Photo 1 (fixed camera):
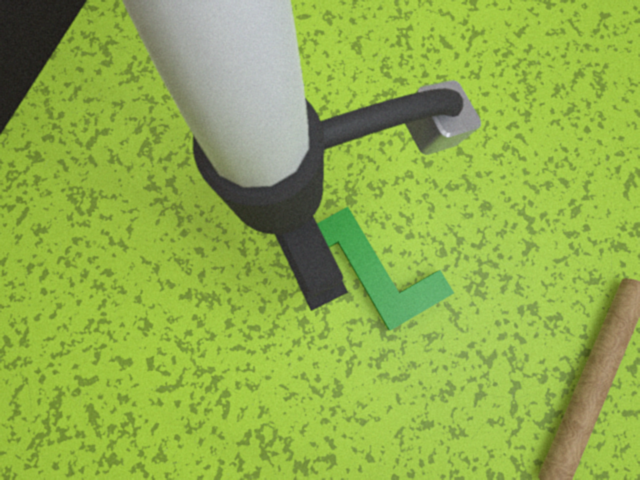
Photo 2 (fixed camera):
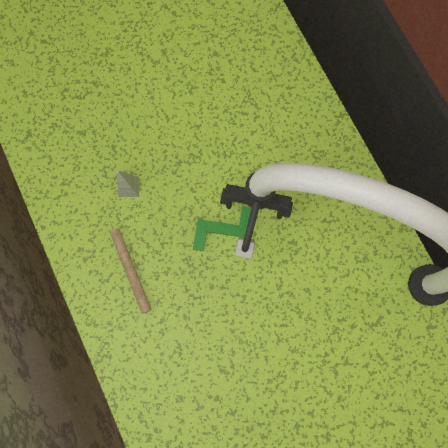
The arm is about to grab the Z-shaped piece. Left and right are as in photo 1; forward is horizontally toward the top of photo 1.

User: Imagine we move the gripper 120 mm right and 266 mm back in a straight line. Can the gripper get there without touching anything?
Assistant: No
